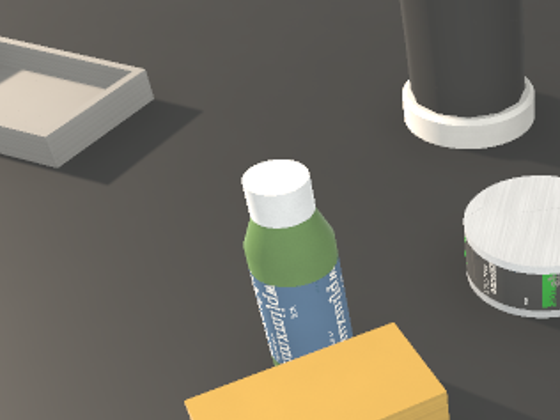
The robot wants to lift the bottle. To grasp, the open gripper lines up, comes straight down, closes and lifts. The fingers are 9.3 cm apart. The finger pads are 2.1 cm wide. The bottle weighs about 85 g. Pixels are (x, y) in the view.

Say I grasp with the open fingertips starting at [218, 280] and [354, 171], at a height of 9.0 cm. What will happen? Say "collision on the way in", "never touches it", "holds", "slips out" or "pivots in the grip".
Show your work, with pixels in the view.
Way in: clear.
The fingers overlap it by 2.2 cm from their tips.
Width at the pads: 2.9 cm
Once gripped, the pads press on it about 25° from head-on.
Weight: about 85 g
Center of mass: [300, 288], 0.4 cm horizontally from the middle of where it's gripped
The pads can hold that.
Answer: holds
